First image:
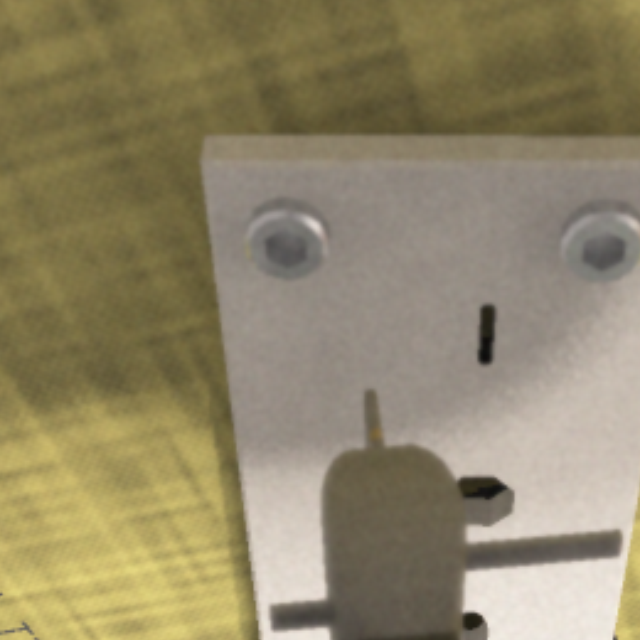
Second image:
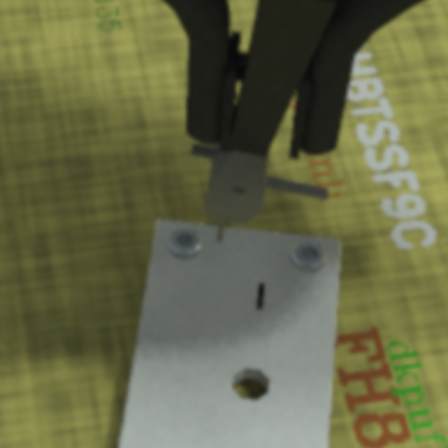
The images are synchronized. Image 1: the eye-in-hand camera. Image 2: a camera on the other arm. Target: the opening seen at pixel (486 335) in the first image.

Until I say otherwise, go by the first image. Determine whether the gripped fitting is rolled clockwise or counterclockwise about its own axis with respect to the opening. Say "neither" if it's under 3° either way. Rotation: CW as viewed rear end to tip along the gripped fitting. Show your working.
Across its tip, its midline runs from (364, 419) to (377, 417)
Matched to the opening, that would run from (364, 419) to (377, 417)
So it's rolled about 0°
=> neither
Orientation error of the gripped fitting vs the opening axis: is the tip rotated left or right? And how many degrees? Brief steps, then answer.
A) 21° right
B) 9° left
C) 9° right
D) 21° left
Tip at (370, 418)
10 mm back along its center line: (387, 528)
If it were straight, that would be at (362, 530)
The difference has a component of 24.1 px right
At about 16.1 px/mm, that's 24.1 / 16.1 = 1.5 mm
Its rear end leans asin(1.5 / 10) = 9° that way, so its tip points left
=> B
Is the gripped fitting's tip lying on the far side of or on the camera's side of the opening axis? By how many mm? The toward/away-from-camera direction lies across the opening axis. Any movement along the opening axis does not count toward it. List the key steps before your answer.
The first image: tip at (370, 418), opening at (486, 335)
The second image: tip at (220, 230), opening at (260, 296)
Let g be the gap along the axis, d the offset away from the first image's camera, and s the offset to the right in the first image
s ≈ -7.8 mm
In the first image it looks 5.2 mm out along the axis: 0.65 g + 0.76 d + 0.04 s = 5.2
In the second image it looks 9.6 mm out along the axis: 0.59 g - 0.81 d + 0.01 s = 9.6
Solving: g = 12.1 mm, d = -3.1 mm
=> Camera's side, 3.1 mm
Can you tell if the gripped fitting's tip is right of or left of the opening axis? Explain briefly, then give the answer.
Tip at (370, 418), opening at (486, 335)
Gap along the axis ≈ 12.2 mm
Pushed straight in, it lands at (378, 299)
Its miss has a component of 108.9 px left
Scale that way ≈ 13.97 px/mm
Offset = 108.9 / 13.97 = 7.8 mm
=> Left
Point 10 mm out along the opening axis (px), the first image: (486, 432)
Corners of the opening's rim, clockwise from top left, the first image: (480, 304), (496, 304), (492, 365), (477, 364)
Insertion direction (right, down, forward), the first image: [0.07, -0.79, 0.61]
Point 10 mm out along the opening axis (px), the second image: (265, 259)
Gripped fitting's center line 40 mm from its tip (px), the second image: (282, 33)
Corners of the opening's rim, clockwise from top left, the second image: (258, 282), (265, 283), (262, 310), (255, 309)
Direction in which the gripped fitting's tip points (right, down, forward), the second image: [-0.16, 0.47, 0.87]
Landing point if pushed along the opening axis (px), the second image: (216, 276)
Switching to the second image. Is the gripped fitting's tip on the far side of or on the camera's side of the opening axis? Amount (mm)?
Far side, 3.2 mm
